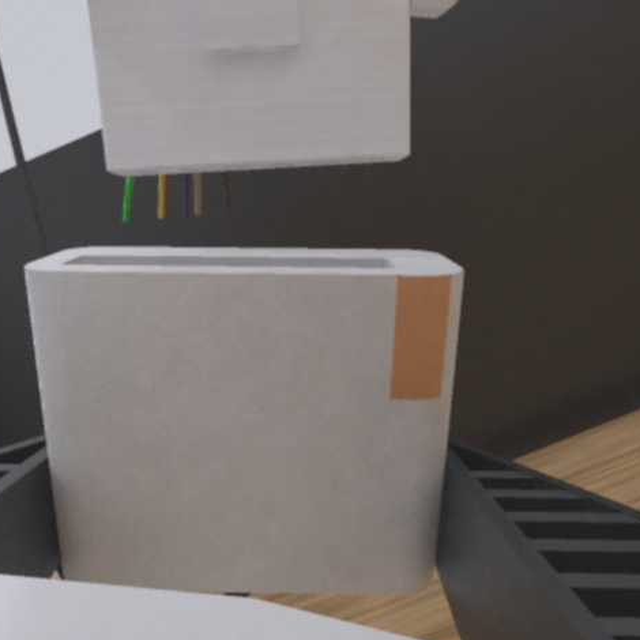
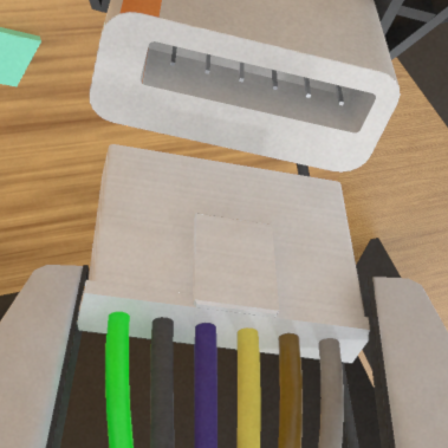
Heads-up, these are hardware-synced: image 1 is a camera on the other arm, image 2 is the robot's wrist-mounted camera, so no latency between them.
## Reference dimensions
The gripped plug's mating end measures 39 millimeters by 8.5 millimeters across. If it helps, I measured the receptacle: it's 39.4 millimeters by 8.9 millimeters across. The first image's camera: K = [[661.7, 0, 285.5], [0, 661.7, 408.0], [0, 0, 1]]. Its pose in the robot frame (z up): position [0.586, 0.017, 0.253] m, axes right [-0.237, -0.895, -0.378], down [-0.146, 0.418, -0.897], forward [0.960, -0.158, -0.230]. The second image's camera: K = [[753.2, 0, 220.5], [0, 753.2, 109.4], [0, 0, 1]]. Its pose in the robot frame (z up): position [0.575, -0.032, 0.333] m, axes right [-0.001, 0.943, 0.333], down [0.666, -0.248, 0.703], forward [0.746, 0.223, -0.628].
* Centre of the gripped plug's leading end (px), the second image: [222, 179]
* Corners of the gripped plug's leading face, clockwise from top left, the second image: [109, 142], [342, 180], [324, 213], [101, 177]
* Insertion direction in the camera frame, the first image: [-0.01, 0.94, 0.34]
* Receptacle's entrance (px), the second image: [258, 89]
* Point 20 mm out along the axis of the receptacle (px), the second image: [261, 167]
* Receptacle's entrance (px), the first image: [230, 261]
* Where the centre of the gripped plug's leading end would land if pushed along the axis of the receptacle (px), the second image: [223, 137]
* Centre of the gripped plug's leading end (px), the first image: [259, 166]
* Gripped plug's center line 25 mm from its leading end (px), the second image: [226, 310]
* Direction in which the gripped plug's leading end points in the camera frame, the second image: [-0.02, -0.67, 0.74]
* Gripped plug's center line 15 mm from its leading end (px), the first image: [251, 41]
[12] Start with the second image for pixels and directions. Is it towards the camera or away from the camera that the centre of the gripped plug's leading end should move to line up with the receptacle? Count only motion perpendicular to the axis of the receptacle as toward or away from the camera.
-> Towards
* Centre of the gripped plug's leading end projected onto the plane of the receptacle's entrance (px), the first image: [259, 250]
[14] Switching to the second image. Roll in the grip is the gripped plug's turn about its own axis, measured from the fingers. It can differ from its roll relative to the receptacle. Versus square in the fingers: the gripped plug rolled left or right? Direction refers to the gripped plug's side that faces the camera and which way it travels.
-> Right
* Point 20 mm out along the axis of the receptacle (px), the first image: [227, 80]
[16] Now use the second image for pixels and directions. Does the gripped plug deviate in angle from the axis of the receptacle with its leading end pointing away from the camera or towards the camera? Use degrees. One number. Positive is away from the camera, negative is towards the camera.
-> -5
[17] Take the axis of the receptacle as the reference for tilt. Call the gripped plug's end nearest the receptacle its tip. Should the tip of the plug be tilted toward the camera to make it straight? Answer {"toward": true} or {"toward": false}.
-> {"toward": false}
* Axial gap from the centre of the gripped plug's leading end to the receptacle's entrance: 11.0 mm
